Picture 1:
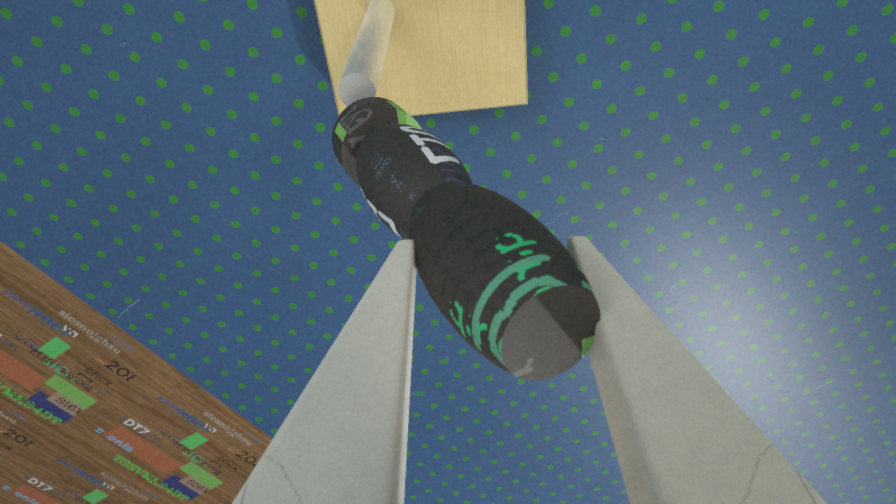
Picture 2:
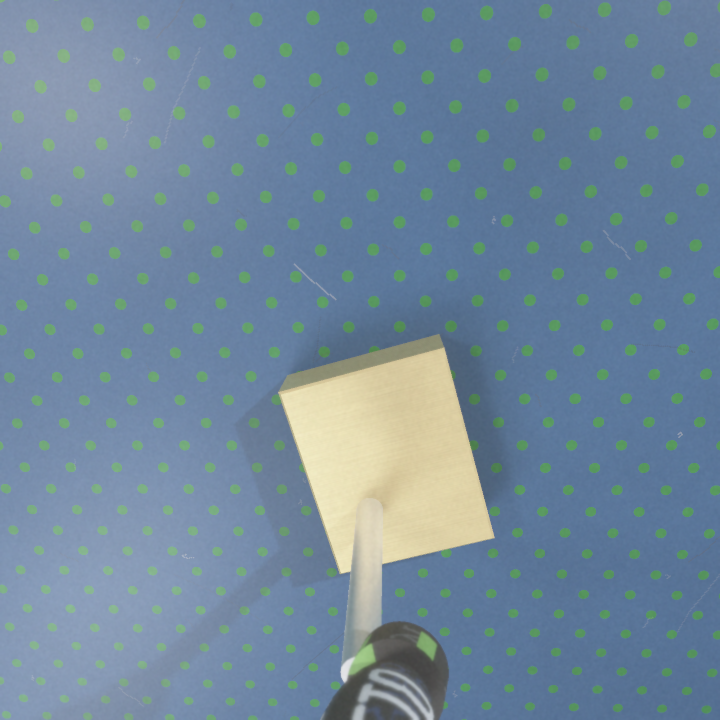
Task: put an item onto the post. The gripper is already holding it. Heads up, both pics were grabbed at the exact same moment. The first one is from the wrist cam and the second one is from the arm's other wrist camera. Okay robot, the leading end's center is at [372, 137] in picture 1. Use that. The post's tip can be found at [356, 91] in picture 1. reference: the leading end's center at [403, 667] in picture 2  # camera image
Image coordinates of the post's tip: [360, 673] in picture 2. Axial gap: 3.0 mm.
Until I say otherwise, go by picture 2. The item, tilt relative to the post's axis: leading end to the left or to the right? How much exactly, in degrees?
right, 10°
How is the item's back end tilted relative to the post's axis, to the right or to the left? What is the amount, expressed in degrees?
left, 10°
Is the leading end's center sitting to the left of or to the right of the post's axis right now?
right
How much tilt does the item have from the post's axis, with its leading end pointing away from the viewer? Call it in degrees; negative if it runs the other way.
19
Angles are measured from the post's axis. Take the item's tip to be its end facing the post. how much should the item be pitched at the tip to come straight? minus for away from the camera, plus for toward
+19°
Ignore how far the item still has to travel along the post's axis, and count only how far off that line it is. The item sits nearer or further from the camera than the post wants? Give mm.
Nearer, 4.2 mm.
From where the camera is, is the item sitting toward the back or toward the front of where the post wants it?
front
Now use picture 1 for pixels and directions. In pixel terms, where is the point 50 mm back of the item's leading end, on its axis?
[470, 245]
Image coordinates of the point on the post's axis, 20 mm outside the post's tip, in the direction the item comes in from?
[343, 134]
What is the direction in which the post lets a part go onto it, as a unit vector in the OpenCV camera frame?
[-0.01, -0.57, 0.82]
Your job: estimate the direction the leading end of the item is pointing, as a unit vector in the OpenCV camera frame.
[-0.36, -0.44, 0.82]
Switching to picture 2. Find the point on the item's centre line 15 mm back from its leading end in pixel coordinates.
[388, 708]
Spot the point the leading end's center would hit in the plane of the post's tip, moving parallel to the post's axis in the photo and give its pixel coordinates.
[402, 655]
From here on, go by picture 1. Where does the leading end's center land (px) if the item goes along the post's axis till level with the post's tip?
[373, 131]
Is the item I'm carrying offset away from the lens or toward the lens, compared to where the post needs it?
It's offset away from the lens.
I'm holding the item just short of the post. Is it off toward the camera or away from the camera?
It's off away from the camera.
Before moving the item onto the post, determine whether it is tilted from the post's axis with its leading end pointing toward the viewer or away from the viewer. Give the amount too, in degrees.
away, 13°
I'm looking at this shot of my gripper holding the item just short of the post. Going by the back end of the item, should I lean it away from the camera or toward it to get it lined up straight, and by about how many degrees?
Away from the camera, 13°
